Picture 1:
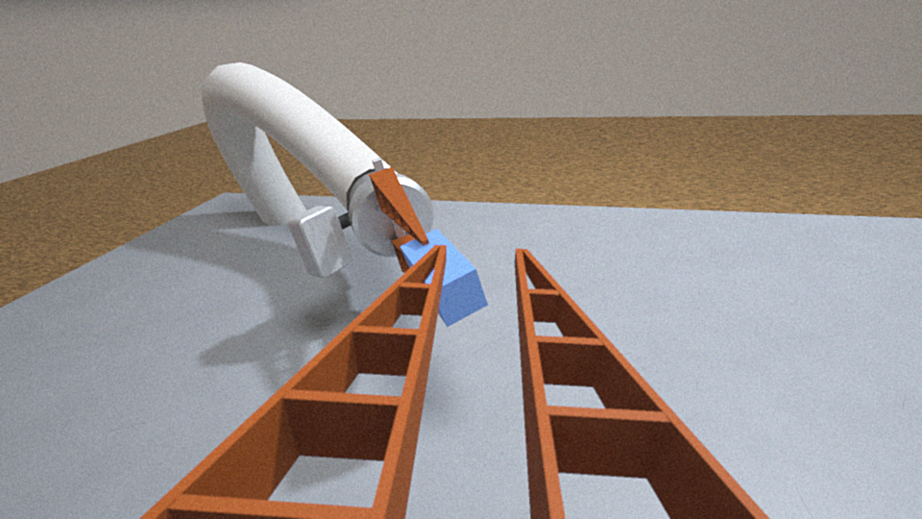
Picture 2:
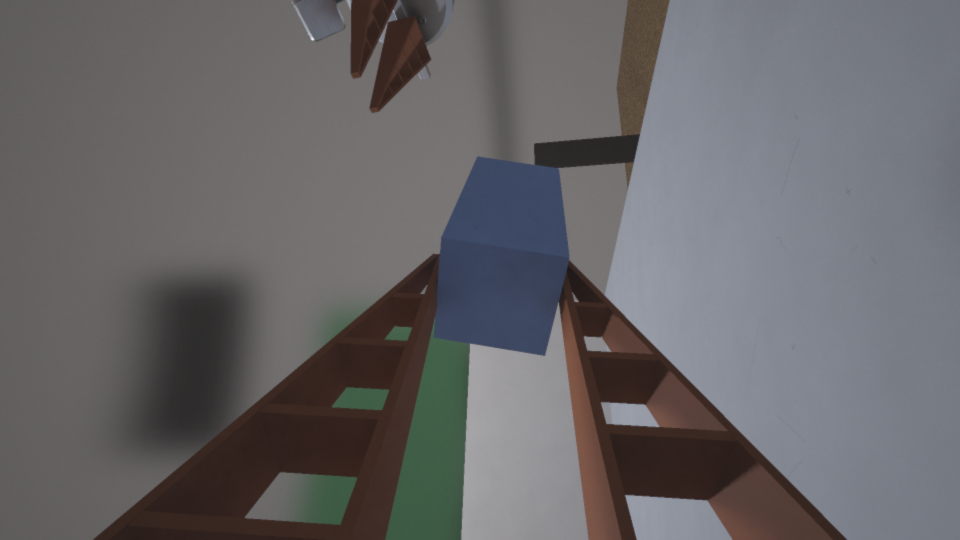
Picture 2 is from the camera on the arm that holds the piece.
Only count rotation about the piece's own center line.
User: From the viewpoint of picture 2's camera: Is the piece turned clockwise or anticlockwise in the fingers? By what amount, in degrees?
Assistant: Clockwise, 5°
